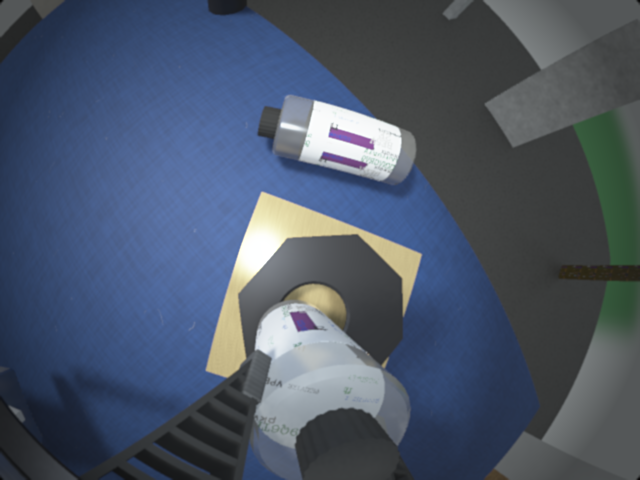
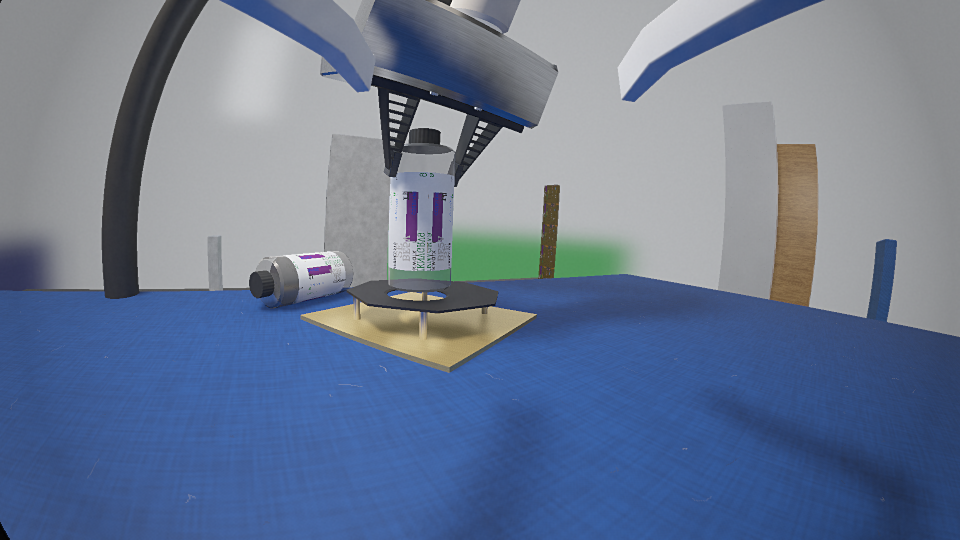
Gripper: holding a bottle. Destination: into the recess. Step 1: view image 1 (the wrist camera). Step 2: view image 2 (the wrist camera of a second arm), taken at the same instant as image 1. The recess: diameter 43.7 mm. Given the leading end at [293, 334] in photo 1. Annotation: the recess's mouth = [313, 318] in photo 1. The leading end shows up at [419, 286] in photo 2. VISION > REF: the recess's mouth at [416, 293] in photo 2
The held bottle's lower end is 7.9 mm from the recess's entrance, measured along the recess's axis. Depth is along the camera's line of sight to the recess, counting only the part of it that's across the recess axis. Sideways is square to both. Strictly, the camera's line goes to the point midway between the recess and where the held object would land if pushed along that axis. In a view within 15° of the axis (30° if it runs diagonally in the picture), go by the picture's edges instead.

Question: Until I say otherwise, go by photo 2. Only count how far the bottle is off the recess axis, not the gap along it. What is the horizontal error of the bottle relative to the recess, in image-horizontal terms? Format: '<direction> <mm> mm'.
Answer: right 2 mm
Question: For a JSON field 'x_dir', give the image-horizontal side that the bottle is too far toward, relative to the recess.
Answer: right
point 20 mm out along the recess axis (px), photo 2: [417, 265]
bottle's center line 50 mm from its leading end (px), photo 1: [308, 371]
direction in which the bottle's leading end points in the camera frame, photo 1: [-0.21, 0.07, 0.97]
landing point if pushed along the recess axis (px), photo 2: [419, 297]
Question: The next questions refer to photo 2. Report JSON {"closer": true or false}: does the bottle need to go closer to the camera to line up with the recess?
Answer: {"closer": false}
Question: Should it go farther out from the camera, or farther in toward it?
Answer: Farther out from the camera, 15 mm.
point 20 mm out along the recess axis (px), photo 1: [321, 328]
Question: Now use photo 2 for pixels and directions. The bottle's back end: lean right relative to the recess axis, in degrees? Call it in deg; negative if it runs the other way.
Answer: -1.4
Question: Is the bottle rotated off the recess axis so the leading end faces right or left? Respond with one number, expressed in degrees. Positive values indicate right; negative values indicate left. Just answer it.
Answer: 1.4
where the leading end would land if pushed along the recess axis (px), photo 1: [291, 330]
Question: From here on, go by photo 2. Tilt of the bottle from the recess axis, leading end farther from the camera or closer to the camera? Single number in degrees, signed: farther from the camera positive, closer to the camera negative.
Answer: 1.0
